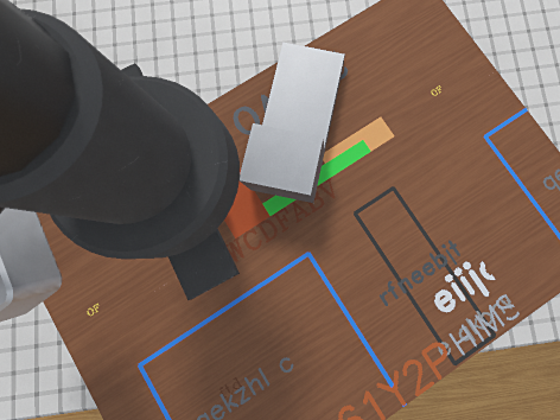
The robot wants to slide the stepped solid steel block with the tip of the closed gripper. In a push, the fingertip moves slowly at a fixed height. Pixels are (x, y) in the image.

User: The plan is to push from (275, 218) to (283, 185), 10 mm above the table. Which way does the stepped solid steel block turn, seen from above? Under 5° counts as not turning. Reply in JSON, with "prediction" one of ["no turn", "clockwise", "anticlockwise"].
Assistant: {"prediction": "no turn"}
